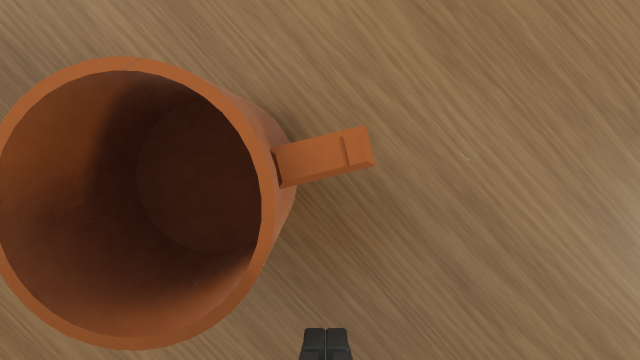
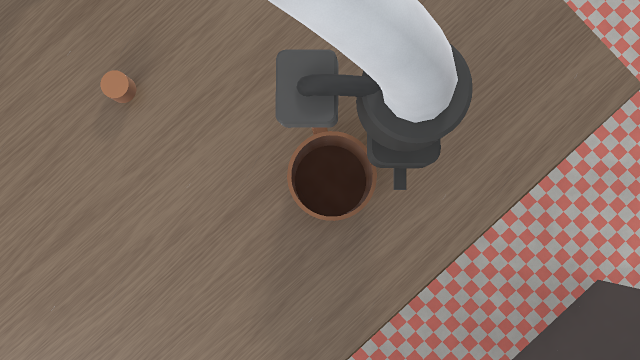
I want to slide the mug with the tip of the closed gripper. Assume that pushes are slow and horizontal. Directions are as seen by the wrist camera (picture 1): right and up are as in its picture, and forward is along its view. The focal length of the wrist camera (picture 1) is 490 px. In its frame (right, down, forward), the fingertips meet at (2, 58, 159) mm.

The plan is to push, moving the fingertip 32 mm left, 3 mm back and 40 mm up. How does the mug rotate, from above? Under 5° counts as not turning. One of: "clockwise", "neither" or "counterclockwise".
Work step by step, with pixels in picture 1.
The push goes from (325, 358) to (224, 235).
In picture 1, it goes mostly up.
The center of mass is at (204, 181). Projected to the push's height, it's at (182, 189).
The push's line passes through the center of mass.
Pushing up, through the center of mass, slides it with almost no turn.
Answer: neither
